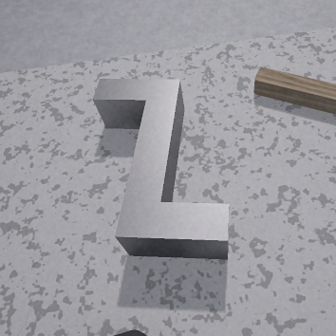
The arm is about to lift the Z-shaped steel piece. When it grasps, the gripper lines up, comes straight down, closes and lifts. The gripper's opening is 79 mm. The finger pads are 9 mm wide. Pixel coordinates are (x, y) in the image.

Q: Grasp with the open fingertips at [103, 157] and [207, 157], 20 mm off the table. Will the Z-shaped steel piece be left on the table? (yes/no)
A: no
